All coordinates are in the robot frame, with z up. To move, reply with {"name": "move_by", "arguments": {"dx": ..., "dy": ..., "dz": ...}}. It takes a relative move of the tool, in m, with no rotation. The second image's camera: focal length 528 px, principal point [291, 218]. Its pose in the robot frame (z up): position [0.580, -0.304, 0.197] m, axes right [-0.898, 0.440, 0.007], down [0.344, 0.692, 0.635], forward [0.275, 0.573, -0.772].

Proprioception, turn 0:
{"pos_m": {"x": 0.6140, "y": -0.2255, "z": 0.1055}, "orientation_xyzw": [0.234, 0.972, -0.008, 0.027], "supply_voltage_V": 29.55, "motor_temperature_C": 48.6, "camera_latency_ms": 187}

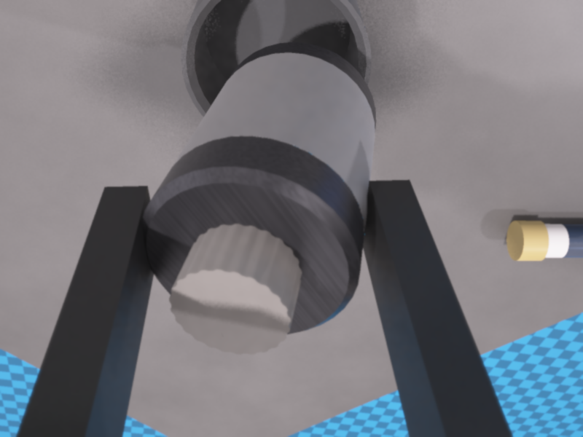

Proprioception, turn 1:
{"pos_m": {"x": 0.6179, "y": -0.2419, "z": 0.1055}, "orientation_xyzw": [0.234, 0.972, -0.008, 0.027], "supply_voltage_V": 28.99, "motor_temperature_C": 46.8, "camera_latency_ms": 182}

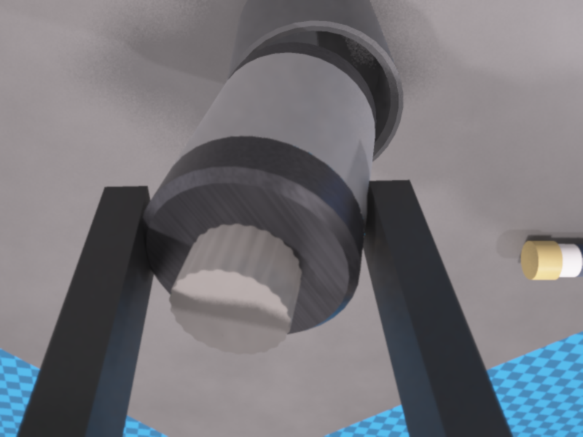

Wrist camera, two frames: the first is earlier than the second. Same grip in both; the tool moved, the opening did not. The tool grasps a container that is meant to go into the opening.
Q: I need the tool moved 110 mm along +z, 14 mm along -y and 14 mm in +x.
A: {"name": "move_by", "arguments": {"dx": 0.0140, "dy": -0.0140, "dz": 0.1100}}

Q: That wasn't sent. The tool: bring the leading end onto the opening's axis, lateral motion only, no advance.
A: {"name": "move_by", "arguments": {"dx": -0.0031, "dy": 0.0037, "dz": 0.0000}}

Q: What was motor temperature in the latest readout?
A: 46.8 C

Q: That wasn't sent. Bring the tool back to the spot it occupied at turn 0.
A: {"name": "move_by", "arguments": {"dx": -0.0039, "dy": 0.0164, "dz": 0.0000}}
